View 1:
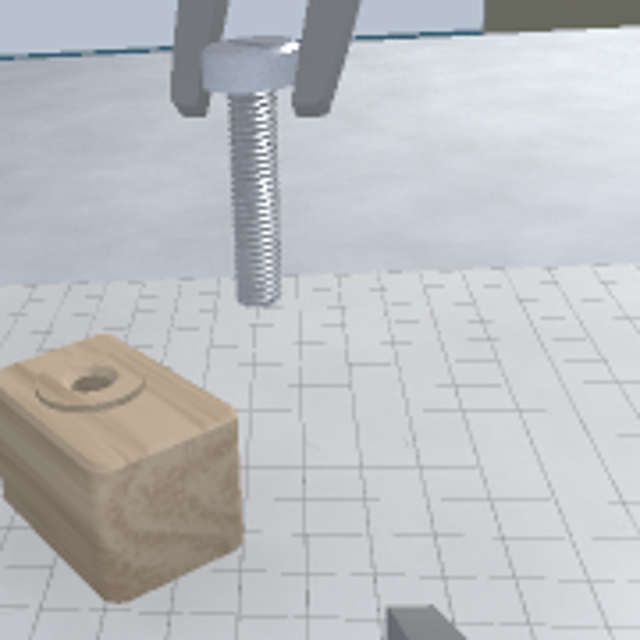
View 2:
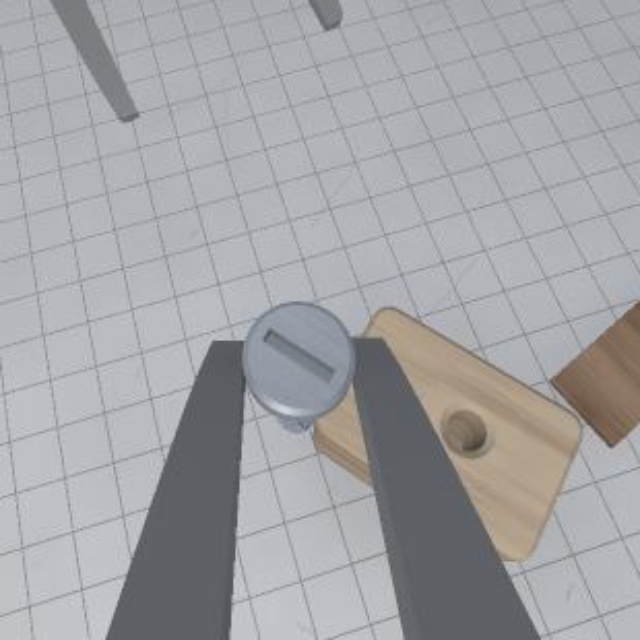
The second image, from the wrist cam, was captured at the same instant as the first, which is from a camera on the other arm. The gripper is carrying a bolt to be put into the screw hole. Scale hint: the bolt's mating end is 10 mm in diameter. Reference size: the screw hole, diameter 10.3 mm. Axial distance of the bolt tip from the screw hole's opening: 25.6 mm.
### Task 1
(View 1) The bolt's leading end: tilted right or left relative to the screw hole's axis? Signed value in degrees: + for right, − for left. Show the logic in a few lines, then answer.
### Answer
Leading end at [259, 299]
50 mm back along its center line: [250, 65]
If it were straight, that would be at [250, 65]
The difference has a component of 0.0 px right
At about 5.17 px/mm, that's 0.0 / 5.17 = 0.0 mm
Its back end leans asin(0.0 / 50) = 0° that way
Final answer: 0
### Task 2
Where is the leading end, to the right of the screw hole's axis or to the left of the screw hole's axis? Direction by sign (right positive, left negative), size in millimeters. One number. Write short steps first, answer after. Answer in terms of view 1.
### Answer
Leading end at [259, 299], screw hole at [90, 378]
Gap along the axis ≈ 25.6 mm
Pushed straight in, it lands at [262, 402]
Its miss has a component of 170.1 px right
Scale that way ≈ 4.21 px/mm
Offset = 170.1 / 4.21 = 40.4 mm
Final answer: 40.4
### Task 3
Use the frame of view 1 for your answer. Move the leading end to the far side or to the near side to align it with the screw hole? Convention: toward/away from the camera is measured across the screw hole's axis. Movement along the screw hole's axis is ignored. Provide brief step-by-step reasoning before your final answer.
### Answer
View 1: leading end at [259, 299], screw hole at [90, 378]
View 2: leading end at [296, 411], screw hole at [468, 429]
Let g be the gap along the axis, d the offset away from view 1's camera, and s the offset to the right in view 1
s ≈ 40.4 mm
In view 1 it looks 12.6 mm out along the axis: 0.89 g + 0.46 d - 0.04 s = 12.6
In view 2 it looks -23.8 mm across the axis (down is positive): 0.99 d - 0.14 s = -23.8
Solving: g = 25.4 mm, d = -18.3 mm
Final answer: Far side
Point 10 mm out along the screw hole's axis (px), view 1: [85, 342]
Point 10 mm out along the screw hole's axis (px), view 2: [476, 423]
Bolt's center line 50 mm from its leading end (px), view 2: [298, 361]
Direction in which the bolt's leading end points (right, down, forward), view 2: [0.05, 0.49, 0.87]
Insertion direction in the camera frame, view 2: [0.05, 0.49, 0.87]
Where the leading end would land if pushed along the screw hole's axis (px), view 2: [295, 428]
